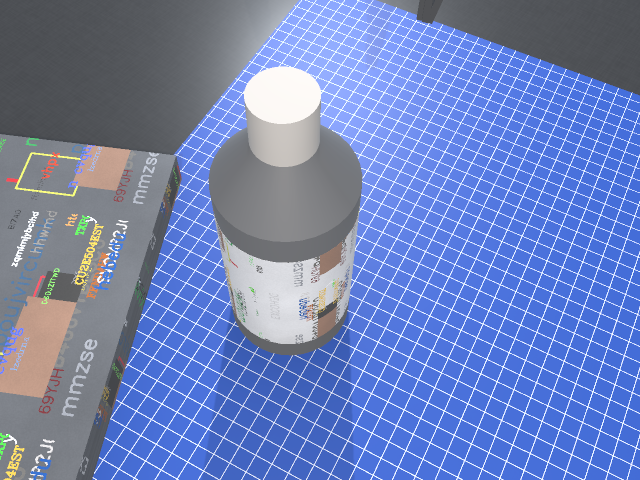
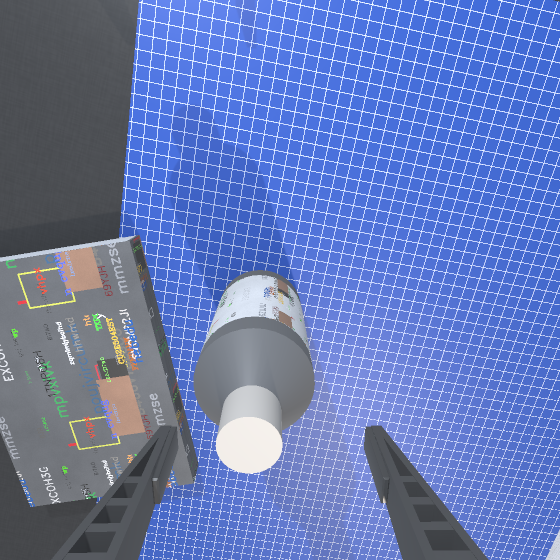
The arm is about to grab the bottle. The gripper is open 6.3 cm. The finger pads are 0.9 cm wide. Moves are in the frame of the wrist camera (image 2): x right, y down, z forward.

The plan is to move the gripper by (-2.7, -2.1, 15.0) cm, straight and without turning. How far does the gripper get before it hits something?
About 7.8 cm
